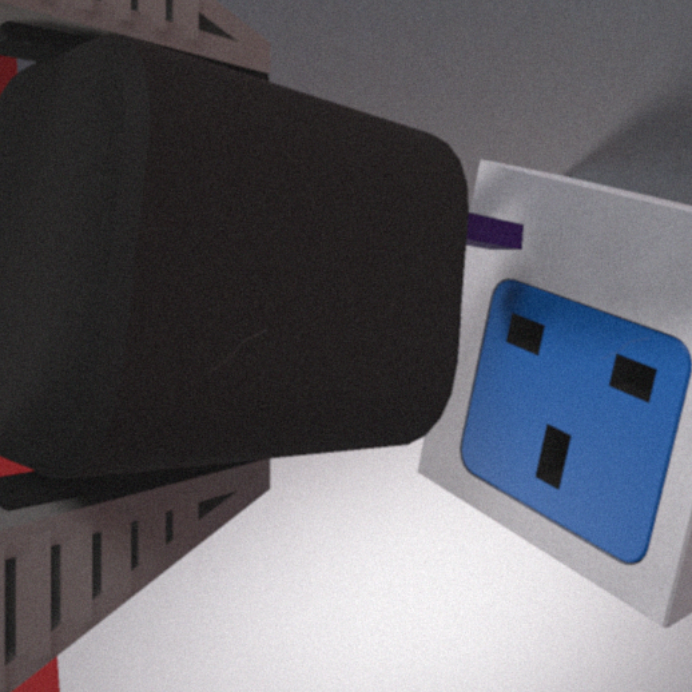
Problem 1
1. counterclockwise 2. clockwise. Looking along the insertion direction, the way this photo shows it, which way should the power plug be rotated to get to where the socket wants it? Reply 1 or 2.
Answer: 2
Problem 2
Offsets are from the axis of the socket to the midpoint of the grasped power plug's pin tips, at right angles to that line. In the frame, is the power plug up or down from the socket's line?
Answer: It's up from the line in the frame.
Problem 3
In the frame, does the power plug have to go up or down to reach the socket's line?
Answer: It has to go down in the frame.
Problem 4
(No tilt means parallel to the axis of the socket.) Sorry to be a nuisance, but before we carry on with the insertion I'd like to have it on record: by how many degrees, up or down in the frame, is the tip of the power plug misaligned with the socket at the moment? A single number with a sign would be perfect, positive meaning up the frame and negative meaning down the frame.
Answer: -3.7°
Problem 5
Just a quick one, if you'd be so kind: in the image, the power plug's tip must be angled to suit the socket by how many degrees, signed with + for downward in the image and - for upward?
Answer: -3.7°
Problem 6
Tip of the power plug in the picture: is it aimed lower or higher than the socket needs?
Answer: lower
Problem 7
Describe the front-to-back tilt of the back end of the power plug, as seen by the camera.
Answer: Leaning toward the camera
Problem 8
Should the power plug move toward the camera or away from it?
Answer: toward
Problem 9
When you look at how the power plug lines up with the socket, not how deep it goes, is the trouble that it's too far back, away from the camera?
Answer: Yes
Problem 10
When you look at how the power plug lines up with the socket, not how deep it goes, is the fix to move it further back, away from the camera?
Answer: No
